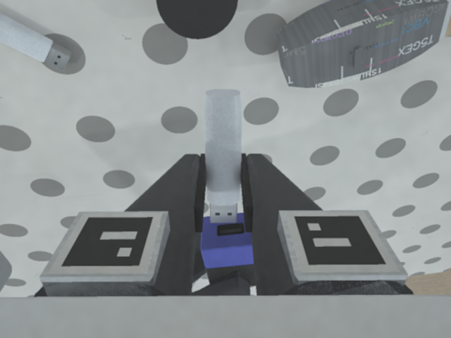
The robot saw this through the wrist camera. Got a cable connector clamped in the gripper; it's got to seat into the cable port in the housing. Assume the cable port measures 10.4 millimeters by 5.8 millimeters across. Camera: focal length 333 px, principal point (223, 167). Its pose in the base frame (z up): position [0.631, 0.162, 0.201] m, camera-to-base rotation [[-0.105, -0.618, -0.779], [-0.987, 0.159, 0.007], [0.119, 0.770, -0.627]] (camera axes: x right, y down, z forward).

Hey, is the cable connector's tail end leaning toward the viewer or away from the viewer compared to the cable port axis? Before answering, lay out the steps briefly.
Tip at (223, 218)
30 mm back along its center line: (223, 147)
If it were straight, that would be at (211, 152)
The difference has a component of 3.5 px away from the viewer
At about 1.57 px/mm, that's 3.5 / 1.57 = 2.2 mm
Its tail end leans asin(2.2 / 30) = 4° that way, so its tip points toward the viewer
=> away
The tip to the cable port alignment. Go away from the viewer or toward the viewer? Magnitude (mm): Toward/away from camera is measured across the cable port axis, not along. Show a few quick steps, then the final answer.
Tip at (223, 218), cable port at (230, 229)
Gap along the axis ≈ 3.1 mm
Pushed straight in, it lands at (224, 224)
Its miss has a component of 5.6 px away from the viewer
Scale that way ≈ 1.87 px/mm
Offset = 5.6 / 1.87 = 3.0 mm
=> toward, 3.0 mm
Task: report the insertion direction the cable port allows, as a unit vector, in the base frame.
[-0.96, 0.00, 0.29]
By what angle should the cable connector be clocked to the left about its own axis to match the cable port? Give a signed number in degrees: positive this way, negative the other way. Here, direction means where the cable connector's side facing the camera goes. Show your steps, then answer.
Across its tip, its midline runs from (210, 218) to (236, 218)
Matched to the cable port, that would run from (210, 218) to (236, 218)
So it's rolled about 0°
=> 0
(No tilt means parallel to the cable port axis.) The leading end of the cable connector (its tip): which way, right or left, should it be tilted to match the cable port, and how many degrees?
Right, 8°
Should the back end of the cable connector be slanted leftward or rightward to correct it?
It should be slanted leftward.
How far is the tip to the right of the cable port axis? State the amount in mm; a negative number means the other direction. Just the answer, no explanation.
-1.8
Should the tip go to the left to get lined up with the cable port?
no
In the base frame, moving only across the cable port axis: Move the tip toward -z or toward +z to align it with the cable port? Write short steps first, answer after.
Move to the right ≈ 1.8 mm, along [-0.01, -1.00, -0.03]
Move away from the viewer ≈ -3.0 mm, along [-0.29, 0.03, -0.96]
z: 1.8 × -0.03 + -3.0 × -0.96 = 2.8 mm
=> +z
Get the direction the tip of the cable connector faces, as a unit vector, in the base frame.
[-0.92, 0.14, 0.36]
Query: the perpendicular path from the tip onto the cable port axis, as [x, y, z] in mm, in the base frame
[0.9, -1.9, 2.8]
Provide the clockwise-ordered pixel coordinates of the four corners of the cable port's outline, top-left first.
(216, 225), (243, 222), (244, 233), (216, 236)
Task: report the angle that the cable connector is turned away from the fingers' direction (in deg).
90 deg
